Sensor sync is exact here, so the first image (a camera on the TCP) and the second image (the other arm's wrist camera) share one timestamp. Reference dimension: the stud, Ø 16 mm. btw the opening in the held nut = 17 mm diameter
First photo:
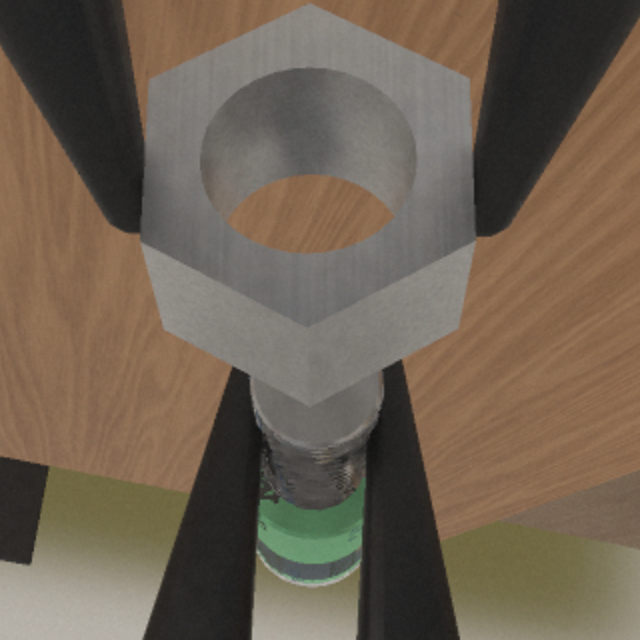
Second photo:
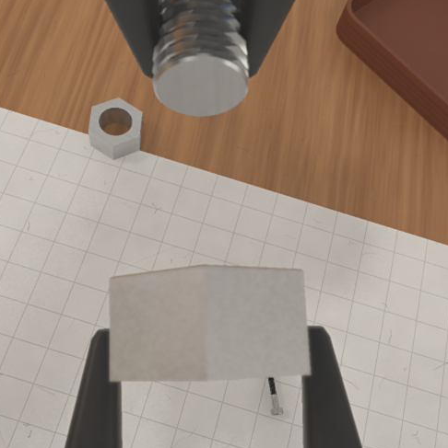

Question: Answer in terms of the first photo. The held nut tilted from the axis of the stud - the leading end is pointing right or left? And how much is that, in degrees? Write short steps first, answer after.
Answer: Leading end at x=311, y=256
10 mm back along its center line: x=309, y=186
If it were straight, that would be at x=312, y=206
The difference has a component of 3.1 px left
At about 12.37 px/mm, that's 3.1 / 12.37 = 0.3 mm
Its rear end leans asin(0.3 / 10) = 2° that way, so its leading end points right
=> Right, 2°
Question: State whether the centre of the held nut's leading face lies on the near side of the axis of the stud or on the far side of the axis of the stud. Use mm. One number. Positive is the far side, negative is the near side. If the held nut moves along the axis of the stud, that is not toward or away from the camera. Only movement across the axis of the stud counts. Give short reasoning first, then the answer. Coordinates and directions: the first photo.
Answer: The first photo: leading end at x=311, y=256, stud at x=316, y=381
The second photo: leading end at x=207, y=279, stud at x=201, y=90
Let g be the gap along the axis, d the offset away from the first photo's camera, and s the offset to the right in the first photo
s ≈ -0.8 mm
In the first photo it looks 10.9 mm out along the axis: 0.29 g + 0.96 d + 0.01 s = 10.9
In the second photo it looks 26.4 mm out along the axis: 0.8 g + 0.6 d + 0.02 s = 26.4
Solving: g = 31.7 mm, d = 1.8 mm
=> +1.8
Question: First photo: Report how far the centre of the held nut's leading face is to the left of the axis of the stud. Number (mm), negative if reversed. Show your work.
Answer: Leading end at x=311, y=256, stud at x=316, y=381
Gap along the axis ≈ 31.6 mm
Pushed straight on, it lands at x=310, y=366
Its miss has a component of 6.6 px left
Scale that way ≈ 8.66 px/mm
Offset = 6.6 / 8.66 = 0.8 mm
=> +0.8
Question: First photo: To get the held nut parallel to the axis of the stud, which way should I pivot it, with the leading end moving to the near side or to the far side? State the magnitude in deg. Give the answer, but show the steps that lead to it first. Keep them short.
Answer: Leading end at x=311, y=256
10 mm back along its center line: x=309, y=186
If it were straight, that would be at x=312, y=206
The difference has a component of 20.6 px to the far side
At about 11.85 px/mm, that's 20.6 / 11.85 = 1.7 mm
Its rear end leans asin(1.7 / 10) = 10° that way, so its leading end points to the near side
=> Far side, 10°
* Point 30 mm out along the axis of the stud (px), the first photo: x=319, y=282
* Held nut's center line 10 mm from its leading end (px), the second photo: x=210, y=349
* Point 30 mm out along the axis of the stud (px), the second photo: x=201, y=265
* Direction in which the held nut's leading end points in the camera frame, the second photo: [-0.03, -0.99, 0.17]
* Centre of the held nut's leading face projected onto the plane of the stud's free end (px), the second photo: x=206, y=97
